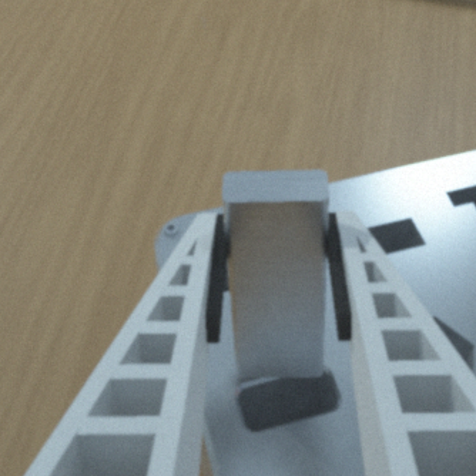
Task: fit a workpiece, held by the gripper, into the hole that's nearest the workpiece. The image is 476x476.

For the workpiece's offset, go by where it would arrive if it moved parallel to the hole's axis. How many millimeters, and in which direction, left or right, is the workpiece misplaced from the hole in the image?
3.2 mm, left
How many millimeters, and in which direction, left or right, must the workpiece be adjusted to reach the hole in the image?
3.2 mm, right
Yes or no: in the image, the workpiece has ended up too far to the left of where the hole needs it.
Yes
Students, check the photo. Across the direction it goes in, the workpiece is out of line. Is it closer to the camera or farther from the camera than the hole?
Farther
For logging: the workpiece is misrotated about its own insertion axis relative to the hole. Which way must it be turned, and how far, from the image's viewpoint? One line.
counterclockwise 17.3 degrees
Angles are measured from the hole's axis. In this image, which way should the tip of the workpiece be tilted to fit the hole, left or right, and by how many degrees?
Left, 4.9 degrees
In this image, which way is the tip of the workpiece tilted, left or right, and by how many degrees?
Right, 4.9 degrees
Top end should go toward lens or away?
toward
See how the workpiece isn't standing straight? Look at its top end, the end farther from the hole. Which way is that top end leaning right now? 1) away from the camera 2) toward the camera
1
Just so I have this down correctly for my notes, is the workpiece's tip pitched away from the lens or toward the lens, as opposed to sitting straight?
Toward
